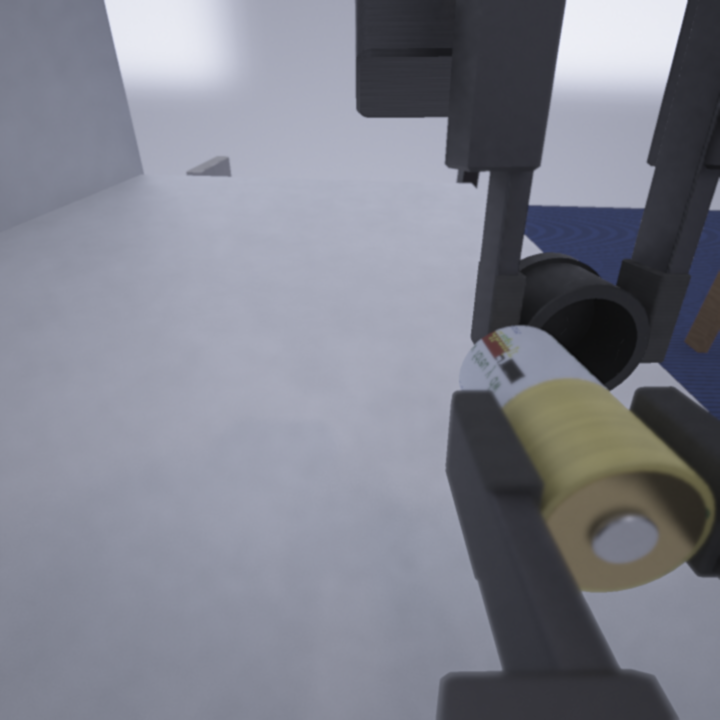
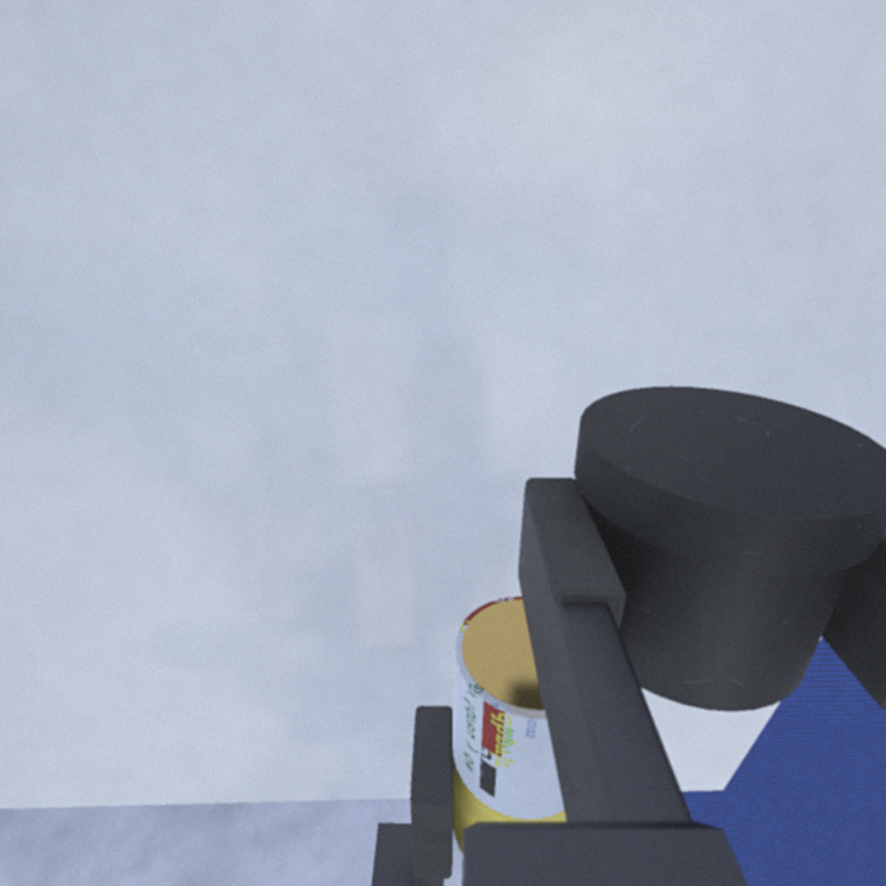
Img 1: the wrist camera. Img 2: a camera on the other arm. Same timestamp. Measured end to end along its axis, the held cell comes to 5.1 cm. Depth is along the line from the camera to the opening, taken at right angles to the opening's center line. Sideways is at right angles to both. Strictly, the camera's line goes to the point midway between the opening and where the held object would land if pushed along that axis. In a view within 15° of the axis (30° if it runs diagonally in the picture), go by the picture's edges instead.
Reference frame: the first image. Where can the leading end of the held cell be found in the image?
(511, 374)
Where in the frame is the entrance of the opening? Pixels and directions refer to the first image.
(583, 347)
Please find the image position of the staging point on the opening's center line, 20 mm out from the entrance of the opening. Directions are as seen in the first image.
(625, 384)
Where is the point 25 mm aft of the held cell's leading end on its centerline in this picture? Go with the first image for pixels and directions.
(551, 433)
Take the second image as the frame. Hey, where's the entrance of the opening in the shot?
(678, 615)
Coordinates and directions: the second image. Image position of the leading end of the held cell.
(530, 648)
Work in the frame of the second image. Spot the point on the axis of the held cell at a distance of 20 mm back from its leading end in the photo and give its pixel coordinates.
(522, 725)
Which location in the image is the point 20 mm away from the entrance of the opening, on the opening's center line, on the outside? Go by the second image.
(655, 701)
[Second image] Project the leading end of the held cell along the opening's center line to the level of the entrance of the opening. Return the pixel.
(534, 604)
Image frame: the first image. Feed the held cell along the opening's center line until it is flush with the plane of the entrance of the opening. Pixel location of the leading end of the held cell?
(499, 357)
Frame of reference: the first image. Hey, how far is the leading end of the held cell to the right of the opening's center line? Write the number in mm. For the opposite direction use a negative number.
-17.5
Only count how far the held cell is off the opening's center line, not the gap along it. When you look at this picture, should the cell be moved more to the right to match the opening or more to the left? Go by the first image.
right
